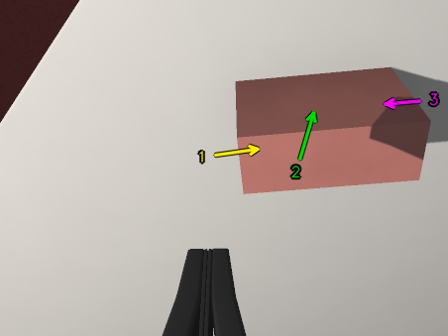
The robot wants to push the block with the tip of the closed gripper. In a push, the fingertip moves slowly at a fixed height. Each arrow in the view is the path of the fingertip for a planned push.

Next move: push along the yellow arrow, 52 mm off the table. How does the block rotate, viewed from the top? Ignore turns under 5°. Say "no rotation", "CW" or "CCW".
no rotation
